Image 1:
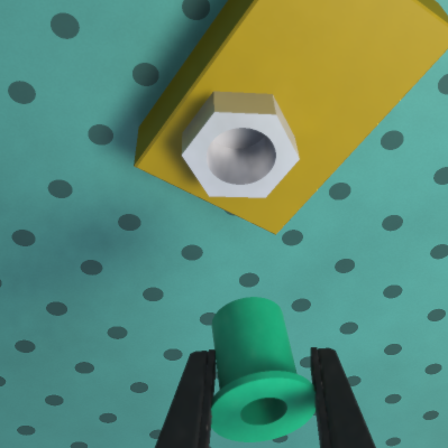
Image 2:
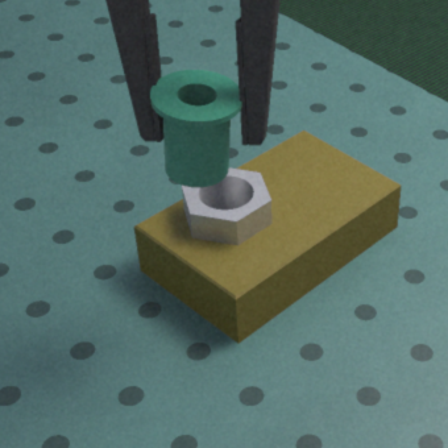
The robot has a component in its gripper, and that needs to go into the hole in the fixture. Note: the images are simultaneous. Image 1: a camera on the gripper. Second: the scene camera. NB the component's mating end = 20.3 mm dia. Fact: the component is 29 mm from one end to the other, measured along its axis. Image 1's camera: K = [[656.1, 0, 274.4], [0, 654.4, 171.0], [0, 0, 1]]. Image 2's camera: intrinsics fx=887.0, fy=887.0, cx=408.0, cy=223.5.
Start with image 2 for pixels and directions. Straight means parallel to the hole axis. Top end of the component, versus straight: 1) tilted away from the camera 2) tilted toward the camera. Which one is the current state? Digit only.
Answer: 2

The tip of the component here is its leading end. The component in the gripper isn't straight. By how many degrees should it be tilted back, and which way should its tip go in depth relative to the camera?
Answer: 2°, tip toward the camera

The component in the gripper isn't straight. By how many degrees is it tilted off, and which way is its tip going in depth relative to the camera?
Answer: 2°, tip away from the camera

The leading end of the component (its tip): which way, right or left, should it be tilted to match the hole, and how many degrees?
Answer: Right, 4°

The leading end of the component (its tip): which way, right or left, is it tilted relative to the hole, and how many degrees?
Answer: Left, 4°

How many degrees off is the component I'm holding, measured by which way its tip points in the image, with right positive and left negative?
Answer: -4°

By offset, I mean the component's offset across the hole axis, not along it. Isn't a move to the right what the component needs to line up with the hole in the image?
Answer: Yes

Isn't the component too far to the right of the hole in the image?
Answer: No

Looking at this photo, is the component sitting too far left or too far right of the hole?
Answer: It's sitting too far left.

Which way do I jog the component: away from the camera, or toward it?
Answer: away
